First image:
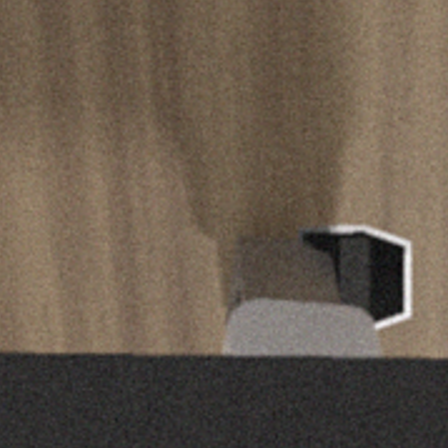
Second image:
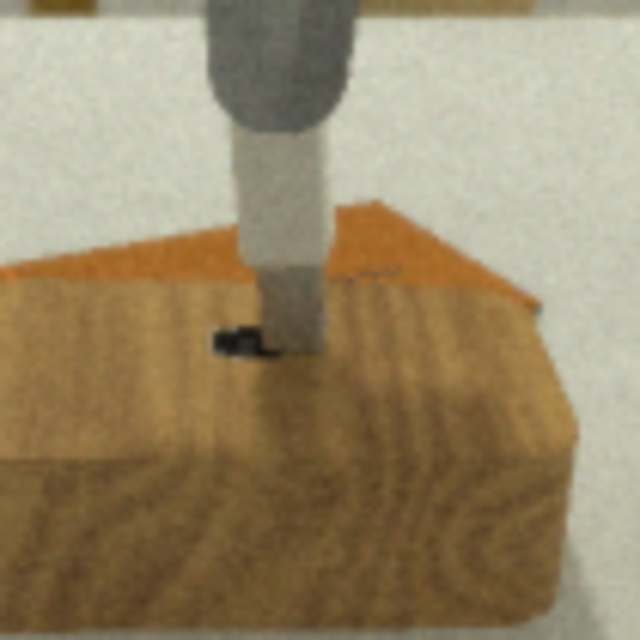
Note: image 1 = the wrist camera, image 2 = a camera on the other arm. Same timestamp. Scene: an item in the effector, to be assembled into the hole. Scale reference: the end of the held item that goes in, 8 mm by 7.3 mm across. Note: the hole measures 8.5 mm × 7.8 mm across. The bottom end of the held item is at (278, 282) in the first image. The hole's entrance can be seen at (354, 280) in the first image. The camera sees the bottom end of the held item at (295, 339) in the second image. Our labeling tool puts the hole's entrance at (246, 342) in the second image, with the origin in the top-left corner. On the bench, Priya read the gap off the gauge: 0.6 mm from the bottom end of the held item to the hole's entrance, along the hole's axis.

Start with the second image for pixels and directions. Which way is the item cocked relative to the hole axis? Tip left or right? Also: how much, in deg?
6 degrees right
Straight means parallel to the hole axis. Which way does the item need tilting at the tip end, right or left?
Left
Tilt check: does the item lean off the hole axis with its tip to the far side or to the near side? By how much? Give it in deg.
2 degrees to the near side
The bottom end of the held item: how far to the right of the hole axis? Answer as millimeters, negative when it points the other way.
6
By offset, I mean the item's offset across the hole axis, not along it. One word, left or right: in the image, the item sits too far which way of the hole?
right
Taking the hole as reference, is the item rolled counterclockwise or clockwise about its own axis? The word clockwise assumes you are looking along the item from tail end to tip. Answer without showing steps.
clockwise
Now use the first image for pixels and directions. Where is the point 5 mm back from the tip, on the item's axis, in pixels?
(284, 318)
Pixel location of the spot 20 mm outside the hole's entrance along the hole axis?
(356, 430)
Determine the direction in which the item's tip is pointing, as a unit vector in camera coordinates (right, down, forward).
[-0.11, -0.66, 0.74]
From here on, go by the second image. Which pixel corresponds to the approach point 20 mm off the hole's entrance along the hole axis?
(253, 190)
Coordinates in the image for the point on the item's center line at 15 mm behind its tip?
(286, 225)
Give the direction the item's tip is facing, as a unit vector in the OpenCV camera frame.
[0.04, 0.93, 0.36]
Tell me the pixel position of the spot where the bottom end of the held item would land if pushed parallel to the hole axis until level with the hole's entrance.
(294, 344)
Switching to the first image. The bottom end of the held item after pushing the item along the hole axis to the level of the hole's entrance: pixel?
(278, 278)
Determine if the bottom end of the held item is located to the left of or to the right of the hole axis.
left
